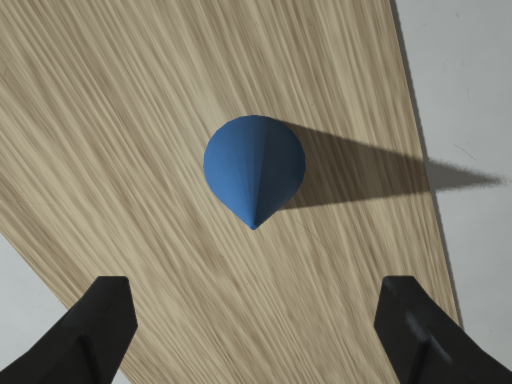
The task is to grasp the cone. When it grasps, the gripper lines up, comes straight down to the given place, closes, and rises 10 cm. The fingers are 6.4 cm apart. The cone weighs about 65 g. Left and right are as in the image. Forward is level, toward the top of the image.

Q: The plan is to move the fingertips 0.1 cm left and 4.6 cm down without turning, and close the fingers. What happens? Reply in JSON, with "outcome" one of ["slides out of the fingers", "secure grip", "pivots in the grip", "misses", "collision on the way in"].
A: {"outcome": "secure grip"}

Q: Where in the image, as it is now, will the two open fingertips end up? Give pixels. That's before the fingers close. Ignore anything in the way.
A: [176, 220] and [331, 220]

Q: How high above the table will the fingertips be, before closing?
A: 5.8 cm

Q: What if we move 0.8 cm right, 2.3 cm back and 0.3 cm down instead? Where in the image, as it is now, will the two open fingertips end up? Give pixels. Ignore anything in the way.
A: [177, 355] and [388, 355]

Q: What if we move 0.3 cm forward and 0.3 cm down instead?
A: [136, 284] and [374, 284]

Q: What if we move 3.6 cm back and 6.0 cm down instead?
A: [192, 270] and [319, 270]

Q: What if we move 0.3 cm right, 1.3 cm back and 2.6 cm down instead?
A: [175, 277] and [350, 277]
